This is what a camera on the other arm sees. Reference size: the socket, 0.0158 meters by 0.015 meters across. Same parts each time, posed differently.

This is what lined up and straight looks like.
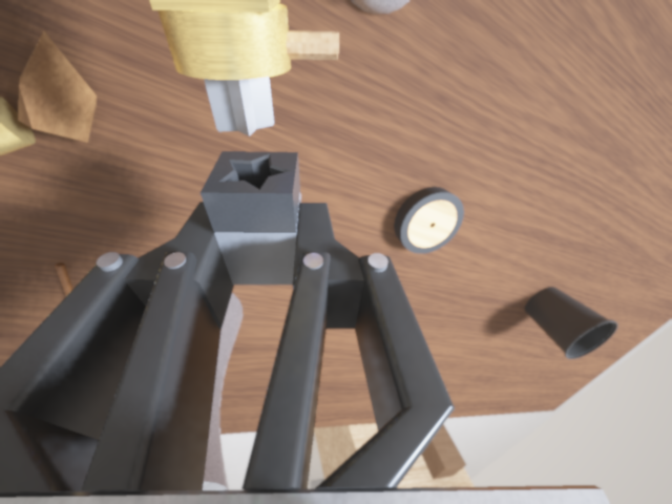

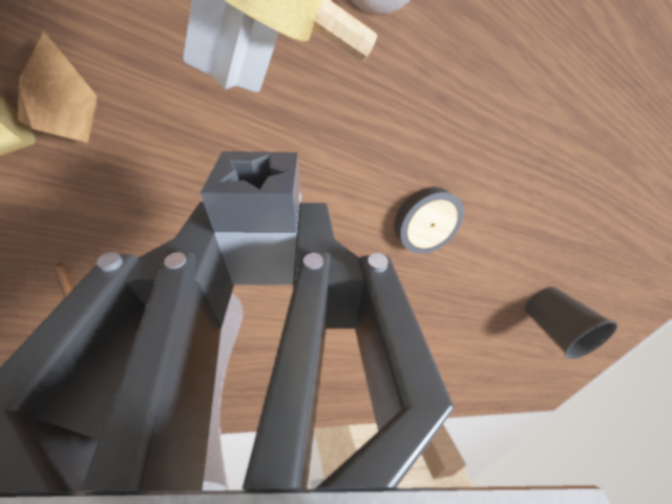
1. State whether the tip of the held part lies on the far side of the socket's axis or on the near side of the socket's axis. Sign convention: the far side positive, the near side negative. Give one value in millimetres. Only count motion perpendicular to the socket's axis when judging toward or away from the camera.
-8.6

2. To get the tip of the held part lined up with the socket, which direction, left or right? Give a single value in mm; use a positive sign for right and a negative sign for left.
2.4

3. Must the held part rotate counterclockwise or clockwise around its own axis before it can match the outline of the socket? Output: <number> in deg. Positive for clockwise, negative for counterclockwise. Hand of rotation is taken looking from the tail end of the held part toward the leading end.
-1
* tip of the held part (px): [222, 73]

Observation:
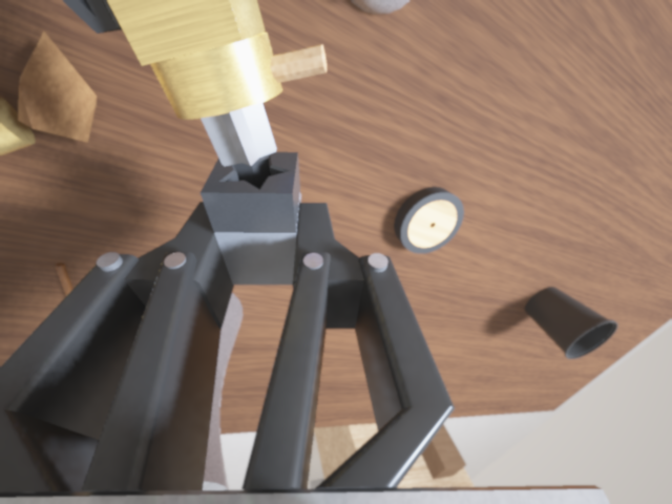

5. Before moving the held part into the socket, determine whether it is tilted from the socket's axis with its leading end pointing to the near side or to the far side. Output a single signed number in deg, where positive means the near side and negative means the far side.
7

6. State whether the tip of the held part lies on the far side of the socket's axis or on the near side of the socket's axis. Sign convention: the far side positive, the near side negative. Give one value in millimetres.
-5.0

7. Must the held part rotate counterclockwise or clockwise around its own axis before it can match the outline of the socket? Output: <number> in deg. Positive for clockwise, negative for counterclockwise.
-4
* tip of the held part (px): [250, 155]

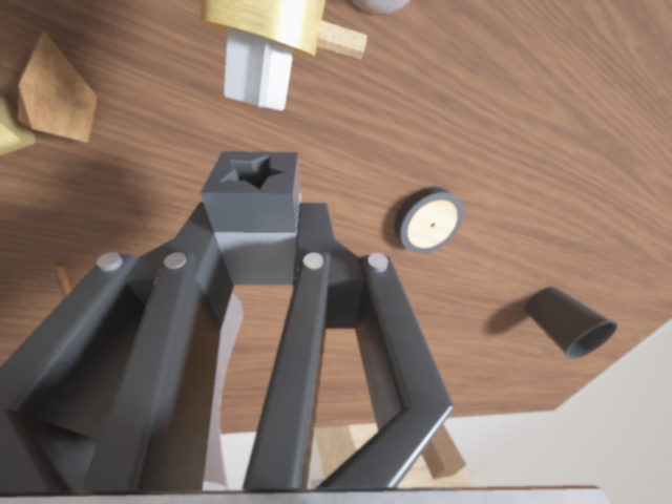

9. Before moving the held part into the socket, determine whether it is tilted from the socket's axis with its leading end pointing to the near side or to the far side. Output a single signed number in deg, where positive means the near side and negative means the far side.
14

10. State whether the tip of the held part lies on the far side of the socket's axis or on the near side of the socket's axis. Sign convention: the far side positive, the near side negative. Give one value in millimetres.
0.1

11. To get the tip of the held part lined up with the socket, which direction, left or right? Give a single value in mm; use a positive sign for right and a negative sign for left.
-2.6

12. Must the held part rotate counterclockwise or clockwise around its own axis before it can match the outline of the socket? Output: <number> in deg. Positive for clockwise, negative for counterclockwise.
0
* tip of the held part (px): [253, 102]

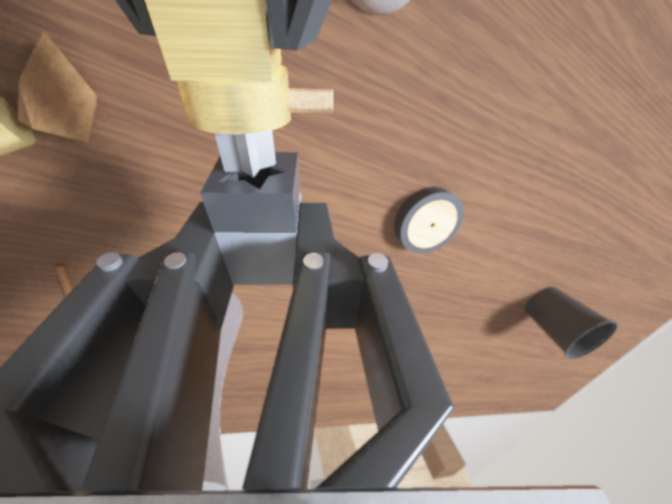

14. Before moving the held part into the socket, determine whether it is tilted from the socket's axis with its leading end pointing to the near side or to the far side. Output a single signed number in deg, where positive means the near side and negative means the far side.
0

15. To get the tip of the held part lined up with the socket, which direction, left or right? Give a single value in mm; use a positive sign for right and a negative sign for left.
0.7

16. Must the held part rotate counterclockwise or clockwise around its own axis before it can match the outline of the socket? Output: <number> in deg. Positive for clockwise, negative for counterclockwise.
0
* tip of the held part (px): [249, 164]

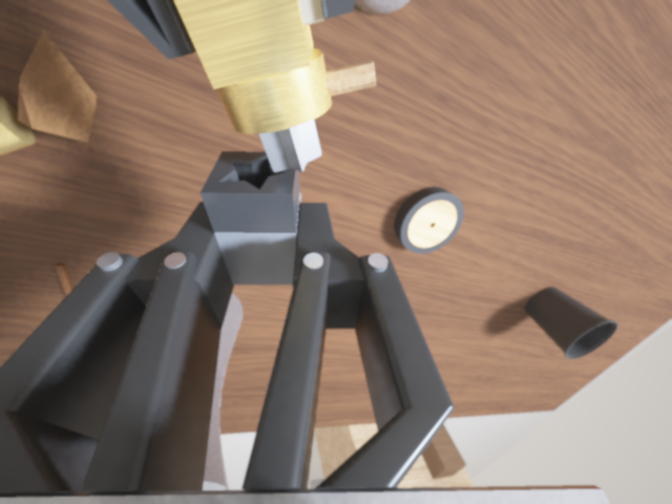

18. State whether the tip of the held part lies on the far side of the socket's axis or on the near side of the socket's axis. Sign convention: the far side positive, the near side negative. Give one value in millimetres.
-2.6

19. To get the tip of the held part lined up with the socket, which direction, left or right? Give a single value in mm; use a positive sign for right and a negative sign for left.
-10.9

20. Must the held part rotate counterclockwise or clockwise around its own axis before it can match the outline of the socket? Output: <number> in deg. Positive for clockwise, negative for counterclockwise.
0
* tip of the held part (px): [296, 160]
